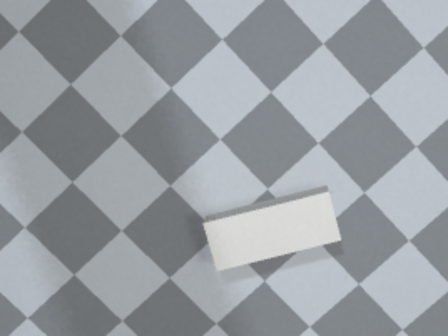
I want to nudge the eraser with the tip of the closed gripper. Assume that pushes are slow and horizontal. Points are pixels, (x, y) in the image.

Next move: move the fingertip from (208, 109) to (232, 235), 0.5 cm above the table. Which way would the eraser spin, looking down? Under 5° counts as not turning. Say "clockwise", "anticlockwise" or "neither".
anticlockwise
